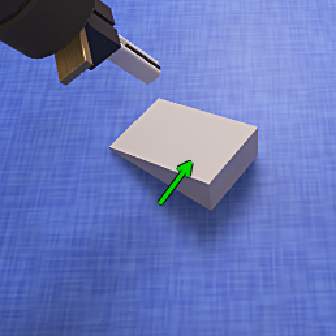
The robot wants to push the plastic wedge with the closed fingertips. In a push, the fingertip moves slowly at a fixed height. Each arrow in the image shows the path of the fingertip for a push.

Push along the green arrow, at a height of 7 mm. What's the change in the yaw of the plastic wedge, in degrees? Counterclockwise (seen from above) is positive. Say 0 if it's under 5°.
0
